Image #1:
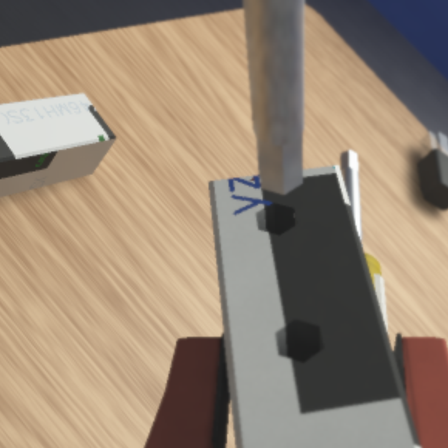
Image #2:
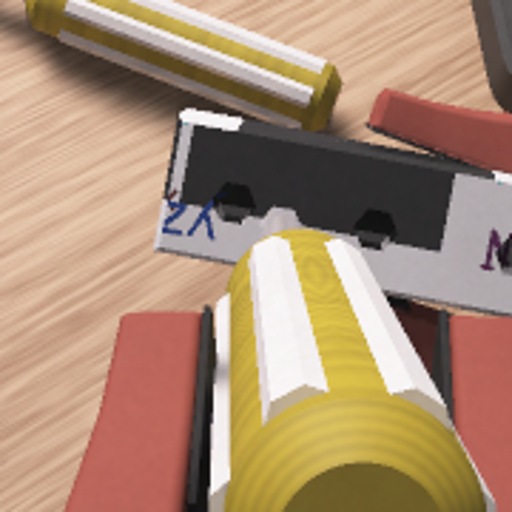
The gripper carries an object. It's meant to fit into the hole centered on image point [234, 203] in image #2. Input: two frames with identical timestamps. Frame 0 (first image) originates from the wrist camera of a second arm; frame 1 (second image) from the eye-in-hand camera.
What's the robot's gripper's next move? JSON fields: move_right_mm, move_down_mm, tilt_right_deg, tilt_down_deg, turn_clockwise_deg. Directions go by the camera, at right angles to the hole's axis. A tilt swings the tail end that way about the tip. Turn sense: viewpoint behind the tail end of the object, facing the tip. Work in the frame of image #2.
{"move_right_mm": -8.2, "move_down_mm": -1.4, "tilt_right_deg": -4, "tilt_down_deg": -1, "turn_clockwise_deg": 0}
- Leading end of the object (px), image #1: [280, 178]
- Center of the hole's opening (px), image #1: [276, 218]
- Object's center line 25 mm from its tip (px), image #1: [274, 30]
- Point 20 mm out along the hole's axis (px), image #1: [270, 123]
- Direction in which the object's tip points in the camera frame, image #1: [-0.01, 0.65, 0.76]
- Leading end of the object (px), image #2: [280, 226]
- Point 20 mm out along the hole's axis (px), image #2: [224, 220]
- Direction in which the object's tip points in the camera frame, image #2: [-0.07, -0.02, 1.00]
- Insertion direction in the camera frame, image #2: [0.01, -0.01, 1.00]
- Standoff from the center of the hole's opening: 1.68 cm
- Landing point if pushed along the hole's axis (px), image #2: [284, 211]
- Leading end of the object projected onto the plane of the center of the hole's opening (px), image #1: [284, 257]

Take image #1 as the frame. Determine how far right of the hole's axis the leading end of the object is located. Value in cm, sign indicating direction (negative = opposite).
0.10

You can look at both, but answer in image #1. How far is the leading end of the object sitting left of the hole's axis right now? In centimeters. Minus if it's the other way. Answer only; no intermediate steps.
-0.10
